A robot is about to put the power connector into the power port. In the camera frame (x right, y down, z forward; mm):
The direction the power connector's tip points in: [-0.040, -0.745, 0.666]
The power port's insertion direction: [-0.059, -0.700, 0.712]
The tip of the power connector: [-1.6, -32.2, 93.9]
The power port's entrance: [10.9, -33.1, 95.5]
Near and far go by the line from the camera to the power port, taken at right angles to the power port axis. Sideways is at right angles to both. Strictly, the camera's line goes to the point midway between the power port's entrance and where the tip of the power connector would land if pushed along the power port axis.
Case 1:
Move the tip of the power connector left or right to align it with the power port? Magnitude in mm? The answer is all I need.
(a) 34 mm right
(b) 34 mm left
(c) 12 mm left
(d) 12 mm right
d

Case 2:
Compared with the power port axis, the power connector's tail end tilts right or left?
Left

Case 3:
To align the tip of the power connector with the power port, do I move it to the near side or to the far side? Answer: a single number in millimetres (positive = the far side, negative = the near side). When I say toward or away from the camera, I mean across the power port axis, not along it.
3
